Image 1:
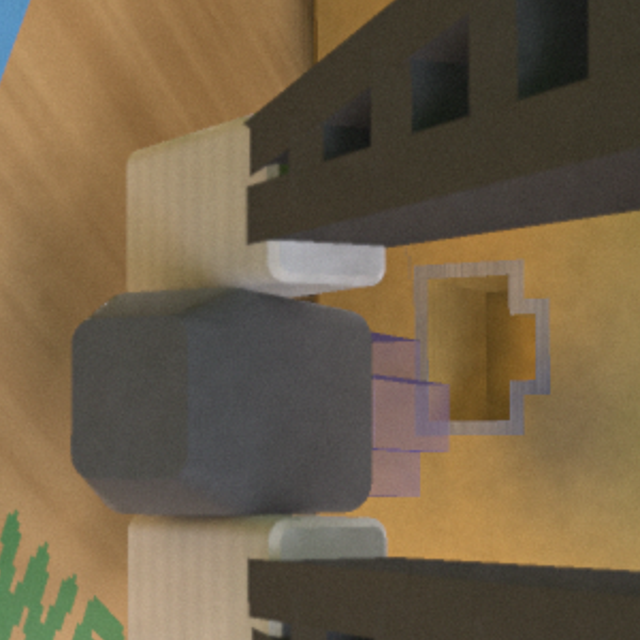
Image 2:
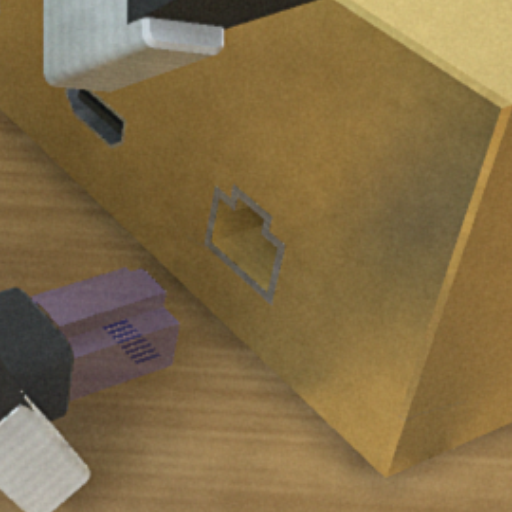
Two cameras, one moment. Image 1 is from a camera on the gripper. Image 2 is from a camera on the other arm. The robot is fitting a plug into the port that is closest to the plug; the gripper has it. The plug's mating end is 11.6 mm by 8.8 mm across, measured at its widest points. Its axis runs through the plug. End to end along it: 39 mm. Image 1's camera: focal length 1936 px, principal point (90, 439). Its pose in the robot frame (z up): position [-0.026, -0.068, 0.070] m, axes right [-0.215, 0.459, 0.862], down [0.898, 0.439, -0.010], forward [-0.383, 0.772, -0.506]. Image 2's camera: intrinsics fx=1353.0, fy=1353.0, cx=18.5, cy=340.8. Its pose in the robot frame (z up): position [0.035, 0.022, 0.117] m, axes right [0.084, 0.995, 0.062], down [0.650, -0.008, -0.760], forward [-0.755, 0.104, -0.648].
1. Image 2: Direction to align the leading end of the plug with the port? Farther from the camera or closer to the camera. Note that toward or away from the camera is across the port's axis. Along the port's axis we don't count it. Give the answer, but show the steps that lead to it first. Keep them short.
Image 2: tip at (150, 315), port at (243, 244)
Image 1: tip at (380, 419), port at (468, 348)
Let g be the gap along the axis, d the offset away from image 2's camera, and s the offset downward in image 2
s ≈ 4.7 mm
In image 2 it looks 13.0 mm out along the axis: 0.82 g + 0.57 d - 0.01 s = 13.0
In image 1 it looks 6.2 mm across the axis (down is positive): -0.57 d + 0.82 s = 6.2
Solving: g = 18.8 mm, d = -4.1 mm
Answer: Farther

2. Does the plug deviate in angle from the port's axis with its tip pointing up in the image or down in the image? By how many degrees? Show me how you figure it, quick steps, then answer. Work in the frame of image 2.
Tip at (150, 315)
10 mm back along its center line: (79, 338)
If it were straight, that would be at (79, 339)
The difference has a component of 0.8 px up in the image
At about 8.55 px/mm, that's 0.8 / 8.55 = 0.1 mm
Its rear end leans asin(0.1 / 10) = 1° that way, so its tip points down in the image
Answer: 1° down

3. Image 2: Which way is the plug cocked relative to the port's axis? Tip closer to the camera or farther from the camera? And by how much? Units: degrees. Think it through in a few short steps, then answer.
If it were straight, the plug would be seen about 60° from end-on
It's seen about 60° from end-on
Its rear end leans 60 - 60 = 0°
Answer: 0°

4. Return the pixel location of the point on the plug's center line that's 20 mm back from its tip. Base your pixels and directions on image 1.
(266, 409)

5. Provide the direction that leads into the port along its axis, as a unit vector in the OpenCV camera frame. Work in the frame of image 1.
[0.51, 0.01, 0.86]

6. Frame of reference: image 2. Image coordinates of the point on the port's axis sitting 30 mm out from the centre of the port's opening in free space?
(44, 309)

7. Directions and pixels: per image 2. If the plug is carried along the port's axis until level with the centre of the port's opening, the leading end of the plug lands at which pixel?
(273, 273)

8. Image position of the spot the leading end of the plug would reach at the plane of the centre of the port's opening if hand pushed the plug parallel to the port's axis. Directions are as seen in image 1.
(465, 423)
